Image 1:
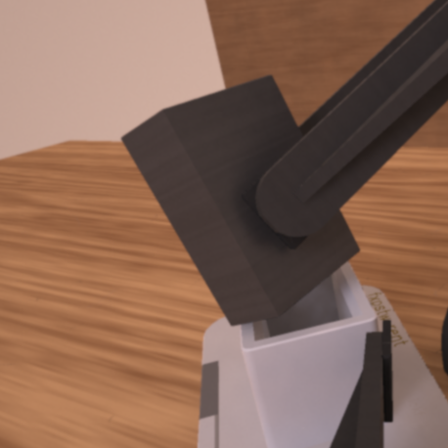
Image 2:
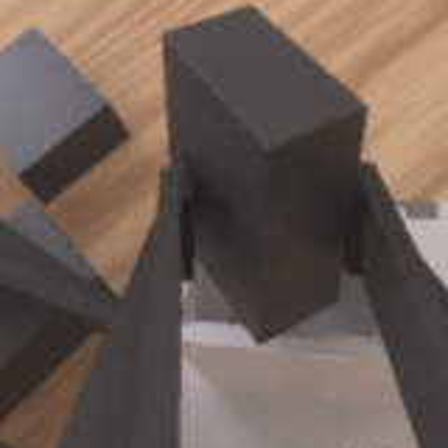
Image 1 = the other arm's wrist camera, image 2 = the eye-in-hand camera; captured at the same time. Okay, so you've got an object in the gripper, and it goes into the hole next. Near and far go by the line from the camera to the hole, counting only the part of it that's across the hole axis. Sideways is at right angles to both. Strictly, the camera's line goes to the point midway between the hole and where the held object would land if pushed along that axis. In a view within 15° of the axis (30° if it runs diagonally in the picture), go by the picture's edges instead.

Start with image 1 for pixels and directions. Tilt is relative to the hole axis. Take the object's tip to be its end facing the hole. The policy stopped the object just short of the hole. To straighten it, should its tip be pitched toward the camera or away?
Its tip should be pitched away from the camera.
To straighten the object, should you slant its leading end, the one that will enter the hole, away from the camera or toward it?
away
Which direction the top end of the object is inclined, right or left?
It is inclined to the left.
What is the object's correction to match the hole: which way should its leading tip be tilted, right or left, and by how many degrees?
Left, 16 degrees
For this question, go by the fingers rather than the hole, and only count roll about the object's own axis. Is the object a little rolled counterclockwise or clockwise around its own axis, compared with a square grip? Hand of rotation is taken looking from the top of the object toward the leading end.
counterclockwise
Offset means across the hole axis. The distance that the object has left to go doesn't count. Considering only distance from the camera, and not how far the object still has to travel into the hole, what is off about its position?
It is too close to the camera
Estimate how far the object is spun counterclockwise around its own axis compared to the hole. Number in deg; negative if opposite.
-47
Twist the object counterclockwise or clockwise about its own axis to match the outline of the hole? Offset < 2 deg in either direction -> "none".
counterclockwise
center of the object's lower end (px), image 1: (299, 287)
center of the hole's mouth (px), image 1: (299, 291)
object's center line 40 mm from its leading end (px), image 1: (218, 138)
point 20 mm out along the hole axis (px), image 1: (284, 219)
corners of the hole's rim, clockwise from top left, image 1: (254, 273), (328, 257), (352, 312), (263, 334)
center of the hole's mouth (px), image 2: (285, 272)
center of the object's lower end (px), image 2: (251, 261)
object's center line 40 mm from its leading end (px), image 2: (257, 107)
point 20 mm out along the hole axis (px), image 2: (262, 226)
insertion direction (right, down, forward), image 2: [0.27, 0.62, 0.74]
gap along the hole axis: 4.1 mm
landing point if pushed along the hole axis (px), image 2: (256, 270)
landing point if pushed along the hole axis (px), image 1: (302, 301)
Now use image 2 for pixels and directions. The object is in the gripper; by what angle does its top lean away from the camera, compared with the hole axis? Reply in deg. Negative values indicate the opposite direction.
6
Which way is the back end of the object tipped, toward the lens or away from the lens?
Away from the lens
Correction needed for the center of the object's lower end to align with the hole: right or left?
right
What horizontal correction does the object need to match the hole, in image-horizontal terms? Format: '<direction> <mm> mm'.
right 4.9 mm
